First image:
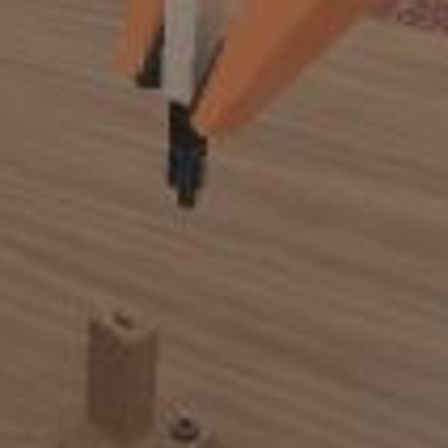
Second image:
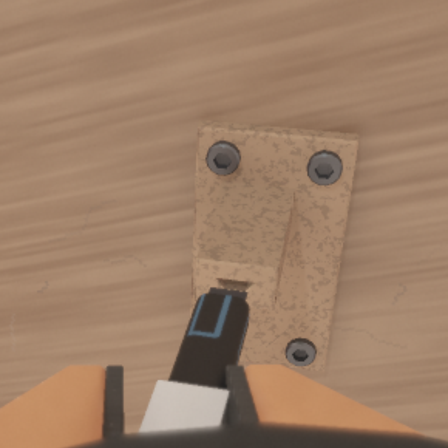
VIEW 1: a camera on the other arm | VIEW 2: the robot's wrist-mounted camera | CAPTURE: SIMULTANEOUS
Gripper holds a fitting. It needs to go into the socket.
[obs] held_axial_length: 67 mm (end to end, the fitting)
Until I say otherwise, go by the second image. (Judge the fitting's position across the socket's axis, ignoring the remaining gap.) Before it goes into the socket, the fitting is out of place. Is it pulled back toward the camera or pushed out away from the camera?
Pulled back
